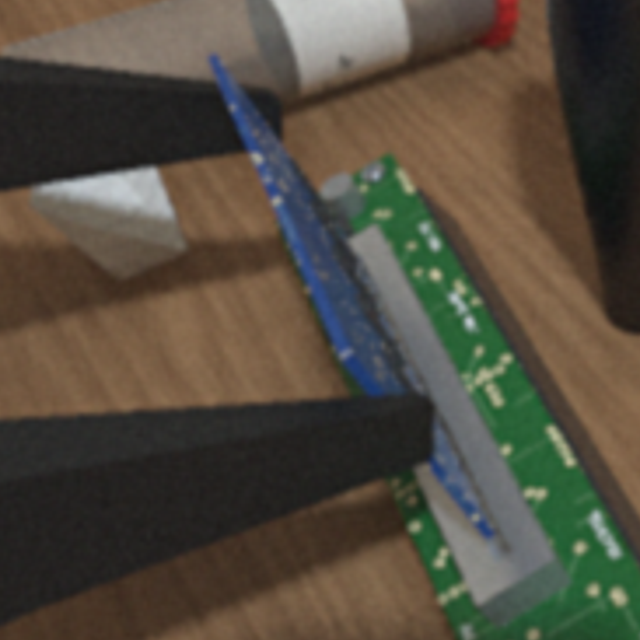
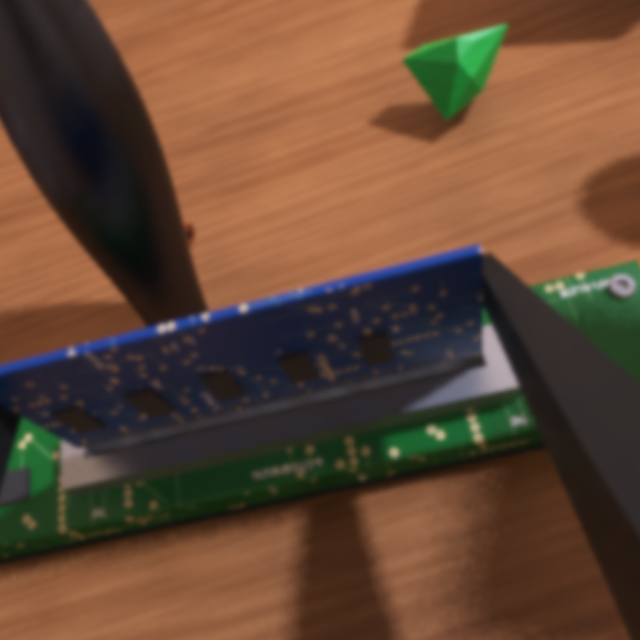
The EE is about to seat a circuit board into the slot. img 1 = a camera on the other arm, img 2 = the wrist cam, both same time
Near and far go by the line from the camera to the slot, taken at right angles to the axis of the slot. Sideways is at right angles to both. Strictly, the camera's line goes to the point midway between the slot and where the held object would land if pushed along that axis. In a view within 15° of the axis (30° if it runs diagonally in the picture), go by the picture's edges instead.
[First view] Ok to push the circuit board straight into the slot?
Yes. It's lined up and straight, so push it straight in.
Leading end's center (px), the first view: (408, 370)
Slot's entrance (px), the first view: (419, 387)
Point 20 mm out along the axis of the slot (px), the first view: (358, 306)
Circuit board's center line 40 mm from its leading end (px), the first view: (271, 186)
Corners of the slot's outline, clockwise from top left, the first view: (348, 261), (360, 254), (510, 549), (493, 558)
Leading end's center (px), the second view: (272, 399)
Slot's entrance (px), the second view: (277, 407)
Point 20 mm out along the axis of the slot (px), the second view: (252, 373)
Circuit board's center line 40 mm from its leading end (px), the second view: (211, 318)
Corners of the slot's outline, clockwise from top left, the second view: (87, 444), (479, 353), (483, 366), (88, 458)
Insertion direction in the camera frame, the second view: [0.25, 0.51, 0.82]
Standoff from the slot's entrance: 0.0042 m
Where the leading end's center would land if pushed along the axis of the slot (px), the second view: (276, 406)
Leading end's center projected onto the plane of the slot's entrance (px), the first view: (420, 386)
